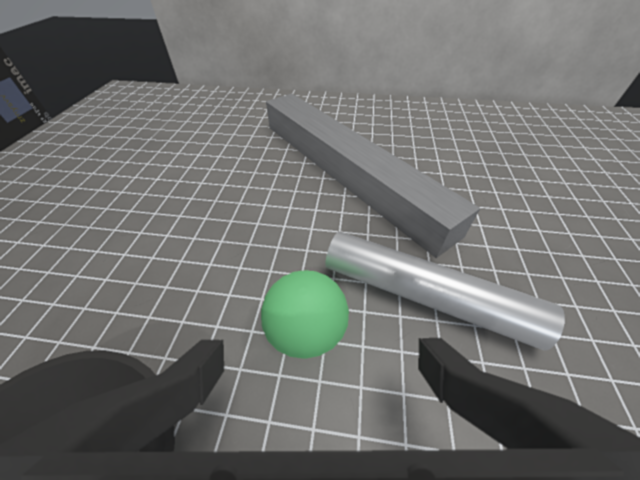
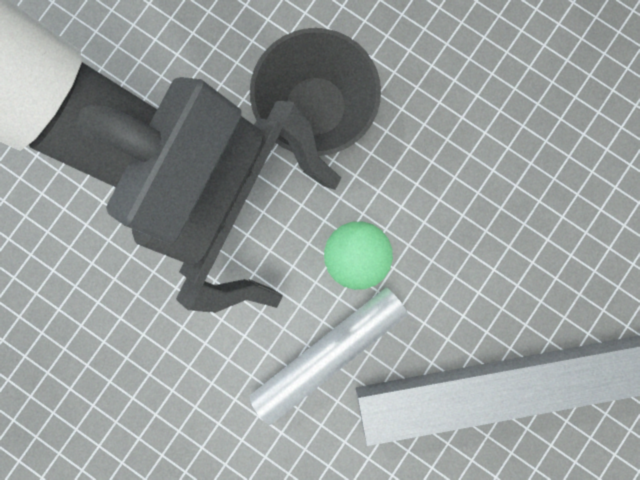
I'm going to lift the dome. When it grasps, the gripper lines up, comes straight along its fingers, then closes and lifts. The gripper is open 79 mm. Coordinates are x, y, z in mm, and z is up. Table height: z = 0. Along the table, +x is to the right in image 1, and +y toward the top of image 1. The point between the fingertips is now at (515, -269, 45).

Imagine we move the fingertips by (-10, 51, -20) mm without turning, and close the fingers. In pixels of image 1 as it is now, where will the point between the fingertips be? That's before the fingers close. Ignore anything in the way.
(302, 277)

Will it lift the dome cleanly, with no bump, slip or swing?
No

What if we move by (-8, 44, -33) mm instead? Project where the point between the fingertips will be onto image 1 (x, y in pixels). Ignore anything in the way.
(306, 299)

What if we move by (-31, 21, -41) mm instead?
(266, 342)

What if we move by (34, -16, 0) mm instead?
(412, 398)

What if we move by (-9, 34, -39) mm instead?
(306, 320)
